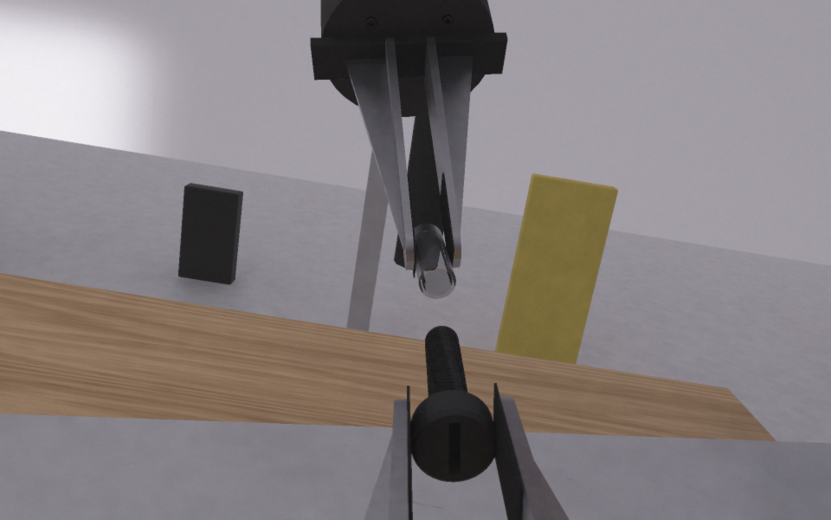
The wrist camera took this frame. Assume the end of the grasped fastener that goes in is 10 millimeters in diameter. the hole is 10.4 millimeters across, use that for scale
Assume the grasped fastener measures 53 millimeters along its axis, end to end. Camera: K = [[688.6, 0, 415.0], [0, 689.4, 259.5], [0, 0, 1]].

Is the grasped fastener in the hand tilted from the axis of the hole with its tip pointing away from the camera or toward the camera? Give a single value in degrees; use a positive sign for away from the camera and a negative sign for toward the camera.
4.8
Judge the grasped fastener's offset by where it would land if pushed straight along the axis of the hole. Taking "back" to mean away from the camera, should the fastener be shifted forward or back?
back
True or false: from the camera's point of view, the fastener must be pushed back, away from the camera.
True
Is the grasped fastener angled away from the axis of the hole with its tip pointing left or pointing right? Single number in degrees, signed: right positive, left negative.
2.8
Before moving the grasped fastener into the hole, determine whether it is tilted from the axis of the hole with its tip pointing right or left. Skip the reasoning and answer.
Right
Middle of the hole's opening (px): (437, 282)
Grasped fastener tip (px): (441, 340)
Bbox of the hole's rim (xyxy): [422, 268, 452, 295]
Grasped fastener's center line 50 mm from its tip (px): (453, 441)
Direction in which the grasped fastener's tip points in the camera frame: [-0.02, -0.34, 0.94]
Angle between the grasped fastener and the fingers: 0.0°
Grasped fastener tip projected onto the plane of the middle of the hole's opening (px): (427, 277)
